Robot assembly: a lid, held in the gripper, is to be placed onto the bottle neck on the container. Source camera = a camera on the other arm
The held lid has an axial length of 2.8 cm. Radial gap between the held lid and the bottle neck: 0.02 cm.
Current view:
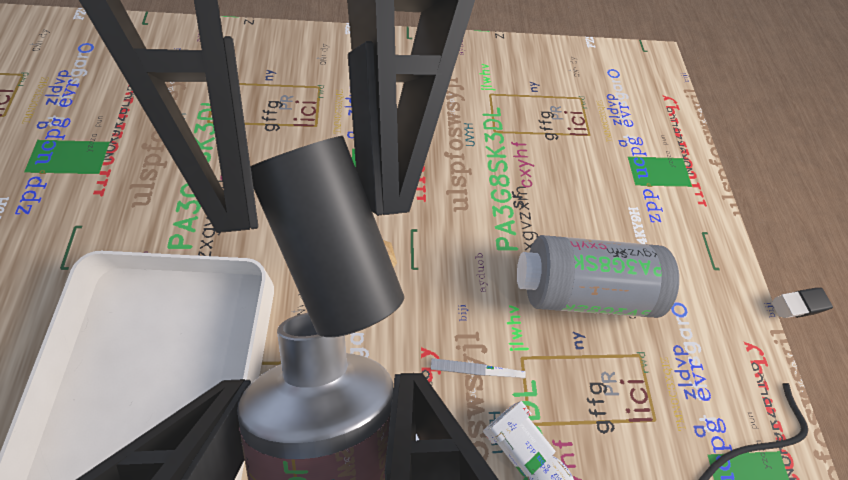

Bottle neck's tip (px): [310, 324]
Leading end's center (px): [361, 314]
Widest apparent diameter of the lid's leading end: 95 px
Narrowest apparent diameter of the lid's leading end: 28 px
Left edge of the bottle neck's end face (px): [276, 328]
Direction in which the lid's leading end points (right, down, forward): [0.33, 0.92, 0.23]
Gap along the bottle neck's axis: 3.0 mm
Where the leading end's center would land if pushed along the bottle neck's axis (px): [362, 330]
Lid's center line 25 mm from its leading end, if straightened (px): [350, 165]
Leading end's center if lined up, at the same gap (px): [308, 308]
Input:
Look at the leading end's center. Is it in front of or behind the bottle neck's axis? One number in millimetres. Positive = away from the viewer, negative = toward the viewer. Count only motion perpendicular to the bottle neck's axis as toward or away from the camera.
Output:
-5.1
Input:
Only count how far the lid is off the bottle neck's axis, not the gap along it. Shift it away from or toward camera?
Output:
Away
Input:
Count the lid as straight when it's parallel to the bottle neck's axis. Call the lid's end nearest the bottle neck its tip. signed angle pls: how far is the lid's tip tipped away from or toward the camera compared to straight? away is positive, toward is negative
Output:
-6°
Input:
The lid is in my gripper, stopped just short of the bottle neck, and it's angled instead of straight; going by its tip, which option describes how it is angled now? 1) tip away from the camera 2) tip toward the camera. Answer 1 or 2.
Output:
2
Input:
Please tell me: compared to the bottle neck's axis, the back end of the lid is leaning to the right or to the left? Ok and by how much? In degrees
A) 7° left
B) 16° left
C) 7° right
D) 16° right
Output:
B
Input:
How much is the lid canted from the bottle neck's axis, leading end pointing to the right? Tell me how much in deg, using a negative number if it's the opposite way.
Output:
16
